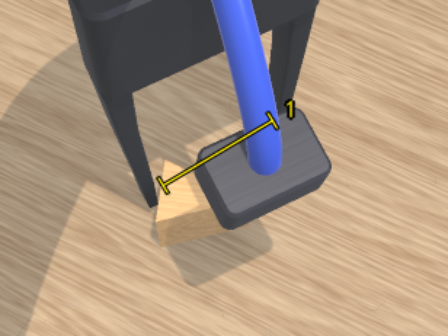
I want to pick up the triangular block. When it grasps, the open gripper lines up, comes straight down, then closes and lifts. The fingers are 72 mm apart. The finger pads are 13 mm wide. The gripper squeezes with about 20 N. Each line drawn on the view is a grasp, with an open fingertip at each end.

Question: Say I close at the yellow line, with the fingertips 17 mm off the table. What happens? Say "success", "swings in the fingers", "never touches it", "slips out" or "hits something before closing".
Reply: hits something before closing
